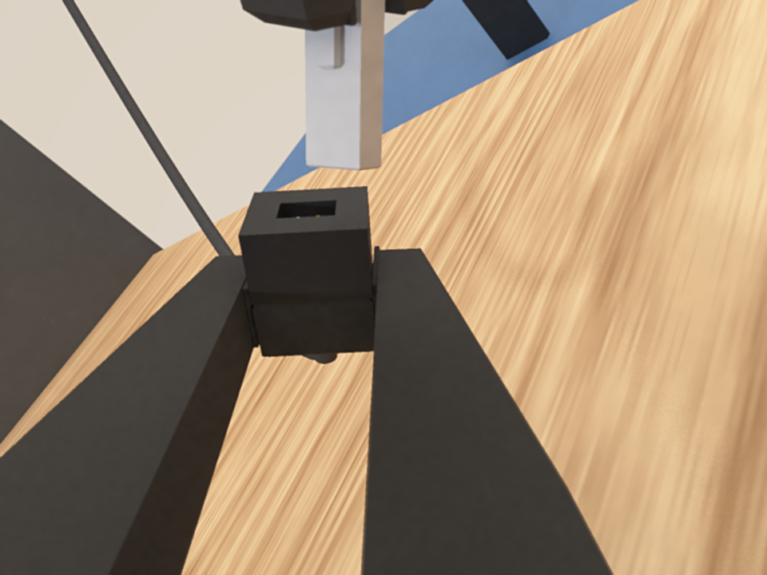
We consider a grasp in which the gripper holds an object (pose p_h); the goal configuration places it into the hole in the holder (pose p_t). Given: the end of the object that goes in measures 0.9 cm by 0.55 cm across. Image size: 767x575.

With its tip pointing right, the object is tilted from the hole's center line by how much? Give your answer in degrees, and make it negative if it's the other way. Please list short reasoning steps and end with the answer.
Tip at (343, 167)
10 mm back along its center line: (344, 92)
If it were straight, that would be at (337, 95)
The difference has a component of 7.8 px right
At about 7.47 px/mm, that's 7.8 / 7.47 = 1.0 mm
Its back end leans asin(1.0 / 10) = 6° that way, so its tip points left
Answer: -6

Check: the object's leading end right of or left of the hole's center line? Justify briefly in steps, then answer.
Tip at (343, 167), hole at (307, 209)
Gap along the axis ≈ 9.7 mm
Pushed straight in, it lands at (349, 229)
Its miss has a component of 39.8 px right
Scale that way ≈ 6.51 px/mm
Offset = 39.8 / 6.51 = 6.1 mm
Answer: right

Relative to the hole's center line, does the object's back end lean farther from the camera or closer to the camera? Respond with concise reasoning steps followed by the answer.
If it were straight, the object would be seen about 69° from end-on
It's seen about 85° from end-on
Its back end leans 85 - 69 = 16° farther from the camera, so its tip points closer to the camera
Answer: farther

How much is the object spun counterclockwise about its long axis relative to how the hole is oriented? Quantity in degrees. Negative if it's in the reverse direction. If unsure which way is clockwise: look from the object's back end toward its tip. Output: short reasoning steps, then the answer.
Across its tip, its midline runs from (318, 165) to (370, 169)
Matched to the hole, that would run from (311, 166) to (375, 168)
So it's rolled about 33° clockwise
Answer: -33

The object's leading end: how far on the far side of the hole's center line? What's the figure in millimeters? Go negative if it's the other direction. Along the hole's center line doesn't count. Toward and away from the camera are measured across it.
-8.5
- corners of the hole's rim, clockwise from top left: (280, 203), (336, 200), (335, 215), (275, 218)
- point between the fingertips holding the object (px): (348, 15)
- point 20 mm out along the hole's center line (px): (290, 81)
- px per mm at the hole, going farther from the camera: 2.6
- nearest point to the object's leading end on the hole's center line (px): (299, 150)
